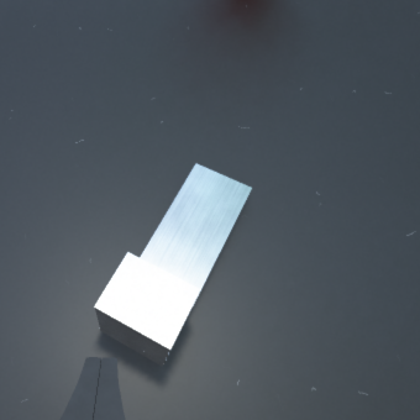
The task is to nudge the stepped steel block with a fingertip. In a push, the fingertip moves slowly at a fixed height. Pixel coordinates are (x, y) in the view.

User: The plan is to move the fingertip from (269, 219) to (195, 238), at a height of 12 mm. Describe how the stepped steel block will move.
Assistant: It slides, and turns counterclockwise by about 20° (seen from above).
